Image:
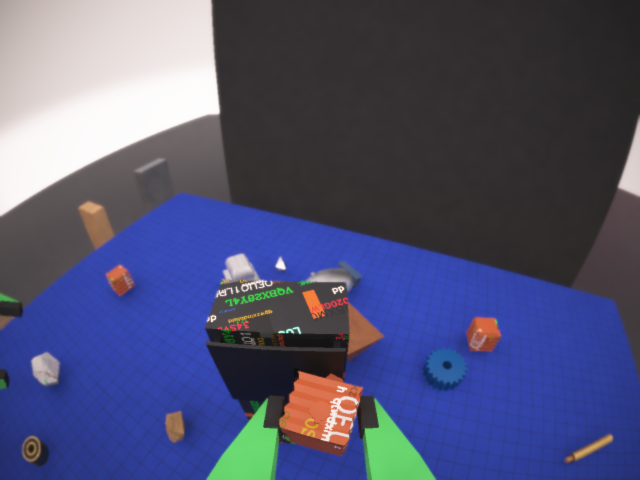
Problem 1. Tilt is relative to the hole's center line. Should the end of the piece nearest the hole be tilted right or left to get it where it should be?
left
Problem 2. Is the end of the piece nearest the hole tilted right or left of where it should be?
right
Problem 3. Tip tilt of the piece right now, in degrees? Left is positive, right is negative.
-16.0°
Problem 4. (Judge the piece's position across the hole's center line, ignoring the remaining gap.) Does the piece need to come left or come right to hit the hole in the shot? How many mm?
Left, 15.6 mm
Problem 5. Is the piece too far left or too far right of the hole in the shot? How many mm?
Right, 15.6 mm
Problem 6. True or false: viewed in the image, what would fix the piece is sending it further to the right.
False
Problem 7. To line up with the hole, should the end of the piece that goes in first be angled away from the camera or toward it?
away
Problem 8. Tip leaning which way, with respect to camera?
Toward the camera.
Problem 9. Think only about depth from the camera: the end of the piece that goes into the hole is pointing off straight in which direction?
Toward the camera
